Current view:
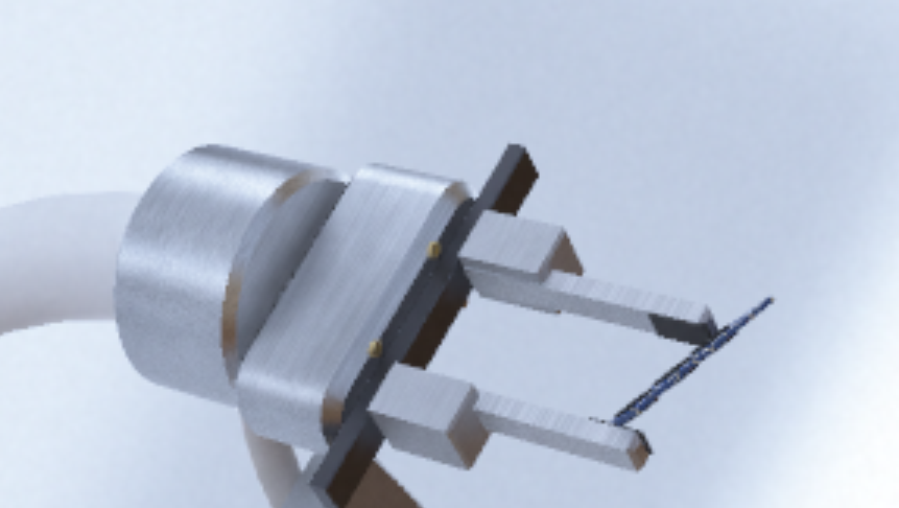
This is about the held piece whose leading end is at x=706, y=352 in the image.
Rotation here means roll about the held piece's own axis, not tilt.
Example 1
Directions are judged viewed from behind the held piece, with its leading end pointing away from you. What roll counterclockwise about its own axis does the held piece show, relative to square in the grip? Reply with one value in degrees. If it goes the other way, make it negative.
20
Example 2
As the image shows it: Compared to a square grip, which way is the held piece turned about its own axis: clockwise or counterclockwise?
clockwise
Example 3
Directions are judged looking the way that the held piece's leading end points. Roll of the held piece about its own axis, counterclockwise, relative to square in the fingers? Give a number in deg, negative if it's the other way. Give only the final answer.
20
